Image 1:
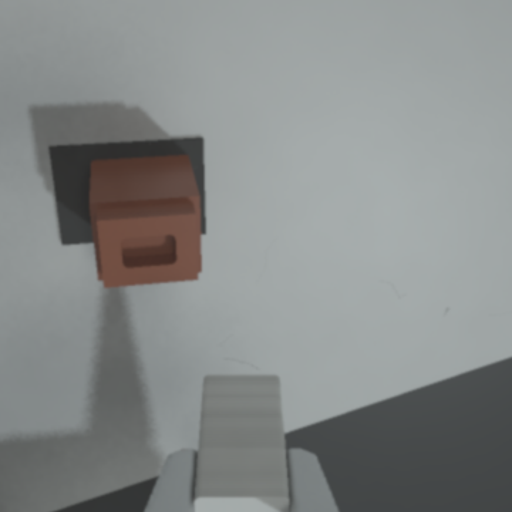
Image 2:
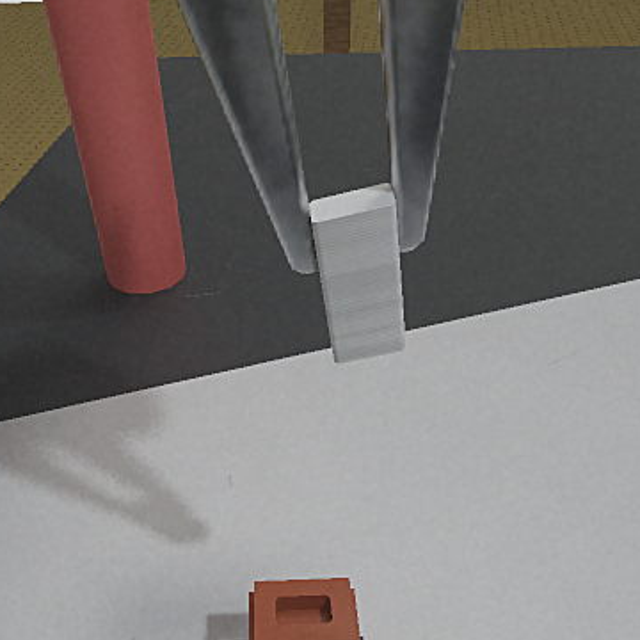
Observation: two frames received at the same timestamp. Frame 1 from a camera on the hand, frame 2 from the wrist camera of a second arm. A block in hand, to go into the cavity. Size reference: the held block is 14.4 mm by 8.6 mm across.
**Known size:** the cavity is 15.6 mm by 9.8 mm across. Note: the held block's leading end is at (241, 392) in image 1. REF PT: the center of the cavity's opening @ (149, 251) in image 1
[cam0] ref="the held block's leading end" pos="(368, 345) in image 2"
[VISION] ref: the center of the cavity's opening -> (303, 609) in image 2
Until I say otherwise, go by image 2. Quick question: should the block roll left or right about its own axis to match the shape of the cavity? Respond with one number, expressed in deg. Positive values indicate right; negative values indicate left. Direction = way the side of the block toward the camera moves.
0

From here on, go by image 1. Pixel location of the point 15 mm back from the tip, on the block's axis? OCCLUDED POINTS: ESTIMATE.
(241, 450)

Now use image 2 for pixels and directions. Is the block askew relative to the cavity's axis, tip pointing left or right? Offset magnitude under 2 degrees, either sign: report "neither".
right

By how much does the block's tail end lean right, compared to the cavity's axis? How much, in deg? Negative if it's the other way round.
-9

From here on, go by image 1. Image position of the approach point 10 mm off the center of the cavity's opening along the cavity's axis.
(151, 268)

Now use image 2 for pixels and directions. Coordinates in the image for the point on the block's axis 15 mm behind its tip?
(360, 277)

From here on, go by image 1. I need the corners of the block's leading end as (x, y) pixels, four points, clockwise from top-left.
(203, 374), (280, 374), (279, 409), (204, 409)

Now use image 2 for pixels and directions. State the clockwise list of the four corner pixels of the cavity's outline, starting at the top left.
(275, 596), (330, 594), (332, 622), (276, 624)

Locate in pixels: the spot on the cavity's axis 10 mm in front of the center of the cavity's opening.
(303, 587)

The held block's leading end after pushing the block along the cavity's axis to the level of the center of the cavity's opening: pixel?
(350, 580)

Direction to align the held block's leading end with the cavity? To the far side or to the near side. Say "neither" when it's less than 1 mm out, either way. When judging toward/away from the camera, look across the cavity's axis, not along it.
near side

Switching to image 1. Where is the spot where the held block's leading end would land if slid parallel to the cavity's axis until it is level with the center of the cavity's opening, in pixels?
(196, 217)

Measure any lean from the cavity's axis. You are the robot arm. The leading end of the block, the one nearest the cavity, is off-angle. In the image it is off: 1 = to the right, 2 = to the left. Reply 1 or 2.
1

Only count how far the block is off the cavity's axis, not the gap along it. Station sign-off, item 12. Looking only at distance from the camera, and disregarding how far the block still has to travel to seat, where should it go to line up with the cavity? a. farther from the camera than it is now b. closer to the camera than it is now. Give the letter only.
a

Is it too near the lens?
Yes
